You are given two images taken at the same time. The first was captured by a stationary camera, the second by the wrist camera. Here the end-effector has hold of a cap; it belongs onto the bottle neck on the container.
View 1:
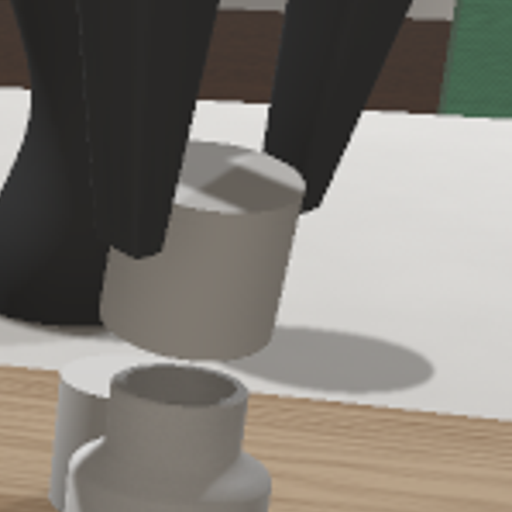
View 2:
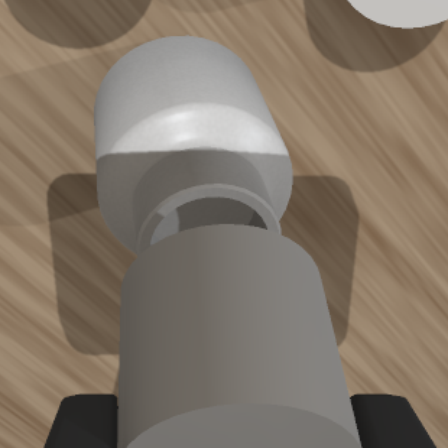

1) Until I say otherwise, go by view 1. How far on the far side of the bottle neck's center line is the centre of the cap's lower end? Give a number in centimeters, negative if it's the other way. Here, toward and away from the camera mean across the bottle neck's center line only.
0.0

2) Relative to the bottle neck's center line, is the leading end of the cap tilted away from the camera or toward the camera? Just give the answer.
away

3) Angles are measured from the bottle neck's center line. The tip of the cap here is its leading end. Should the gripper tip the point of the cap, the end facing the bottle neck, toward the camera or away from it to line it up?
Toward the camera

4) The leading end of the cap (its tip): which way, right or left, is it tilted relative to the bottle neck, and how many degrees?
Left, 4°

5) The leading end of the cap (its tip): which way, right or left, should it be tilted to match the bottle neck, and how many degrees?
Right, 4°

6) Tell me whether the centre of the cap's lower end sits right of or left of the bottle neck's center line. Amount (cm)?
0.0 cm
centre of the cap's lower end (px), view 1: [185, 321]
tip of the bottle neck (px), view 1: [179, 384]
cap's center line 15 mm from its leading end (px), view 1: [201, 242]
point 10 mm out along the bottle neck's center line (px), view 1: [186, 329]
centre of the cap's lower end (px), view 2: [220, 293]
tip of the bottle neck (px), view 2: [209, 246]
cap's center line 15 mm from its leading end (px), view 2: [230, 384]
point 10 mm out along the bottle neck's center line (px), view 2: [219, 289]
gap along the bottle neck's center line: 1.1 cm
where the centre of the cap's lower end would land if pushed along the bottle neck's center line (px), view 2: [208, 245]
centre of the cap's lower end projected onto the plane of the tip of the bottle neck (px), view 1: [178, 384]
